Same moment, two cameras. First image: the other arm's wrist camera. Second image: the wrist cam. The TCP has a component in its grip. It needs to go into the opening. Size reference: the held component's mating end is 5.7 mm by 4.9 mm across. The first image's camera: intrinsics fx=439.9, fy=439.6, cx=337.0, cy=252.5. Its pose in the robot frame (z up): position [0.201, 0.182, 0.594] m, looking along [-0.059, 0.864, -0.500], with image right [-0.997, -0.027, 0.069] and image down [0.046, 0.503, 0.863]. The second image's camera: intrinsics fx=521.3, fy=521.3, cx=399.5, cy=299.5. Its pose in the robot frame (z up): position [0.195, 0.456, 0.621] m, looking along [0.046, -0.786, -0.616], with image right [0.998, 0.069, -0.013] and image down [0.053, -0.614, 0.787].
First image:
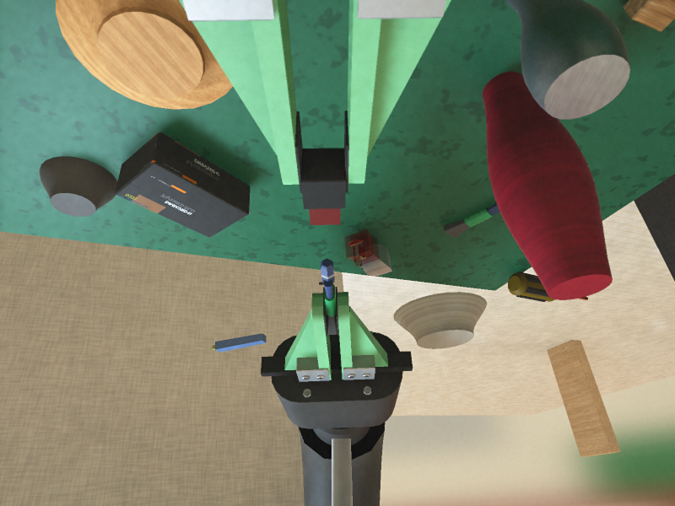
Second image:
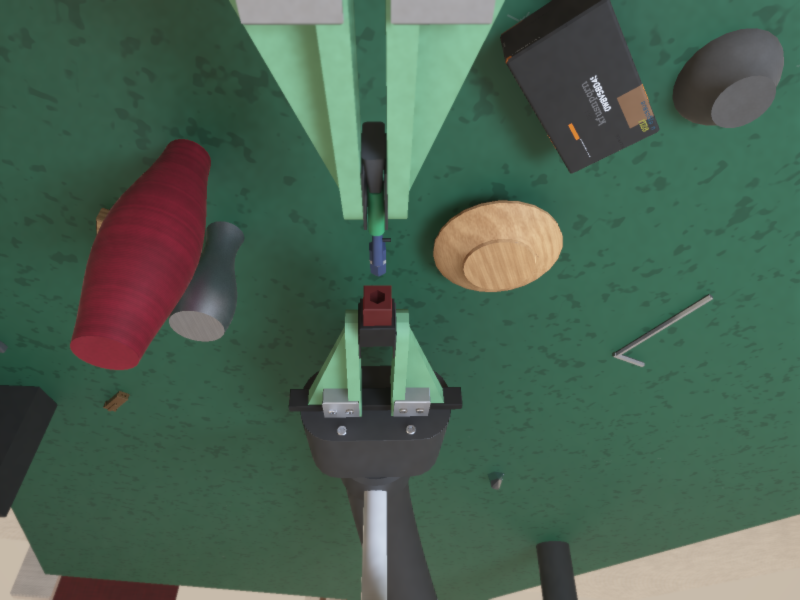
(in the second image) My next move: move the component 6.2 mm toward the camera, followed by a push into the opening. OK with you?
Not yet. That move goes the wrong way. Shift the component 6.2 mm away from the camera. Then guide it straight in.
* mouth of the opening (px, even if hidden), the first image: (325, 212)
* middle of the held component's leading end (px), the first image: (326, 262)
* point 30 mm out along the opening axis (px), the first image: (327, 258)
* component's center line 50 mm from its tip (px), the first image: (332, 320)
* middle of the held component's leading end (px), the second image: (378, 271)
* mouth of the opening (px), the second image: (377, 297)
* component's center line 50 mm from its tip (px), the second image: (373, 146)
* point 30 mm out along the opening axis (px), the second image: (378, 241)
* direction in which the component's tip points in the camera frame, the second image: [-0.01, 0.55, 0.83]
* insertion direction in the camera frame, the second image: [-0.04, 0.57, 0.82]
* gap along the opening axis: 22.9 mm
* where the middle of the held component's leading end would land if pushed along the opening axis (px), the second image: (377, 311)
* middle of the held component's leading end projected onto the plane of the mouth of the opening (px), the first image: (325, 227)
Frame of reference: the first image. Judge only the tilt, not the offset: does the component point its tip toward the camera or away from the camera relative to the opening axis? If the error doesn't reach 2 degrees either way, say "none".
none
